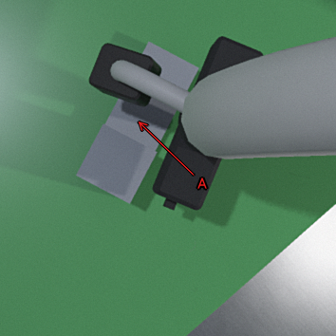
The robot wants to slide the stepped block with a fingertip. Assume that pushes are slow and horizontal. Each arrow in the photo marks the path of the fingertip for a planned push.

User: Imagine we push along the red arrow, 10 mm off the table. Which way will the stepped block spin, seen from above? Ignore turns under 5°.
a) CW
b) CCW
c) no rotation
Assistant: b
